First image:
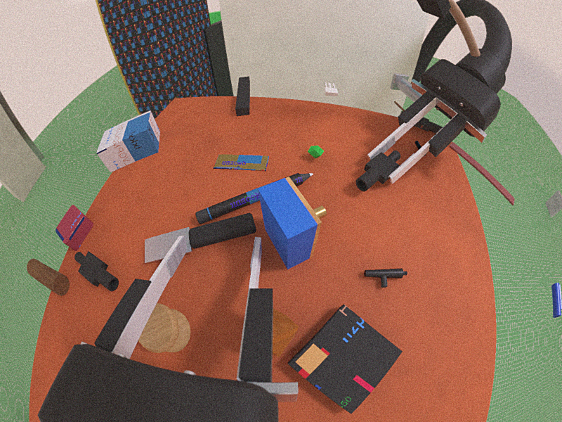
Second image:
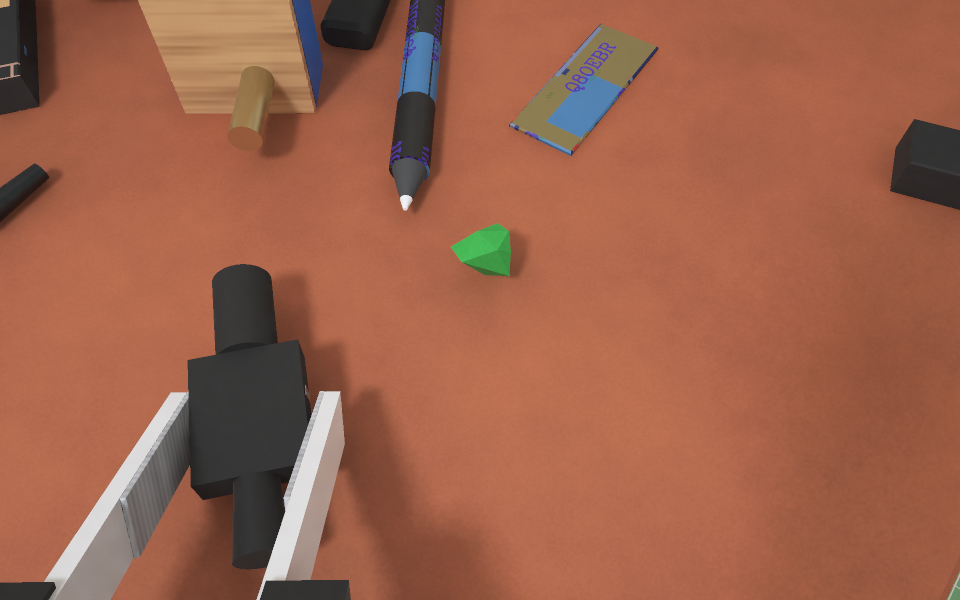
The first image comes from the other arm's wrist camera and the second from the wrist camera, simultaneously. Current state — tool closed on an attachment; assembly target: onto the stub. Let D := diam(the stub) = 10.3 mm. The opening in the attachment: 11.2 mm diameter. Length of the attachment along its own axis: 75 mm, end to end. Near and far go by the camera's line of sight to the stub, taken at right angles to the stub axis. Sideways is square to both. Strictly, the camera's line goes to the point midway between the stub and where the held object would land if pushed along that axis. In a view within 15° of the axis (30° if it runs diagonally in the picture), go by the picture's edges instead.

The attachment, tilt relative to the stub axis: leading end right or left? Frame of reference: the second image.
Left
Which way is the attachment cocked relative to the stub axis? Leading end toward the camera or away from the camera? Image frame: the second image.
Away
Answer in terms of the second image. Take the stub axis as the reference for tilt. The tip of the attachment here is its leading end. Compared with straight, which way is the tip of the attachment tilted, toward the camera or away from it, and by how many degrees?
Away from the camera, 5°
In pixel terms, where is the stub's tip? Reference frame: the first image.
(323,210)
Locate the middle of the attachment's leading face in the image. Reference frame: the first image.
(361,185)
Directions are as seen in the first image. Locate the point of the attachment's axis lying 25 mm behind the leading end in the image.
(374,173)
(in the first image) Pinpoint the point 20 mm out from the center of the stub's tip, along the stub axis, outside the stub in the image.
(341,202)
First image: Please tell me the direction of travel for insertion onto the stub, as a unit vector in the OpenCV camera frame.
[-0.89, 0.40, -0.23]
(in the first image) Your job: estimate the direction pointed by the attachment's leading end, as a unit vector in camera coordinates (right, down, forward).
[-0.77, 0.55, -0.33]
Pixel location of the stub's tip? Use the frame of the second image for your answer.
(245,139)
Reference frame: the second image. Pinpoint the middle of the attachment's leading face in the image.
(242,280)
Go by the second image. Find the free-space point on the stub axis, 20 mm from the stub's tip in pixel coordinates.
(234,189)
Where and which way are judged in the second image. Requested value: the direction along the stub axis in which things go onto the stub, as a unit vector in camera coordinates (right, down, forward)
[-0.01, -0.84, 0.54]
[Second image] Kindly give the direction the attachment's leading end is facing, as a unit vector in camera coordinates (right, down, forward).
[-0.22, -0.82, 0.53]
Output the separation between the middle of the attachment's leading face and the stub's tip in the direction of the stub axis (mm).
51.6 mm
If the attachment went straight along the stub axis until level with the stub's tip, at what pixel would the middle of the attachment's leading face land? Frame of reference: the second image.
(268,139)
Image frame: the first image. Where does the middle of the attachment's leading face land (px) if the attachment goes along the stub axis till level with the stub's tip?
(319,205)
